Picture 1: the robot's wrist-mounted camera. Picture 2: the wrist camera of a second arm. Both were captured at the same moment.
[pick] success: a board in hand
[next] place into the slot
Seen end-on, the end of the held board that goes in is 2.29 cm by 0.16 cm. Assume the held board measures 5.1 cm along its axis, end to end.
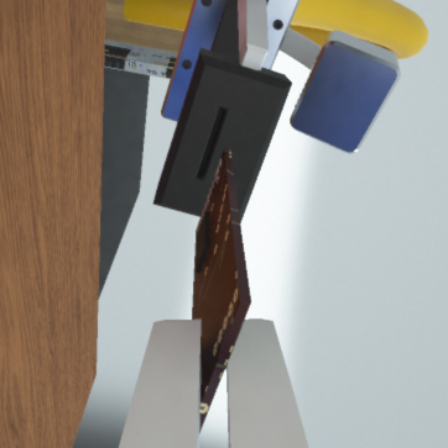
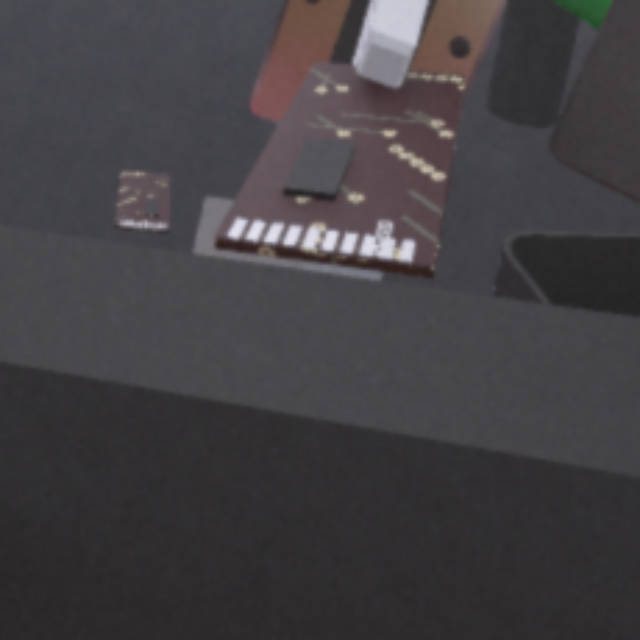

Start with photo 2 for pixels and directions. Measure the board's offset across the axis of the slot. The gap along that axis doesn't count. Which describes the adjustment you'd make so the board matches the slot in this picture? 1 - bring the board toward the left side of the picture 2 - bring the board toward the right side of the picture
2
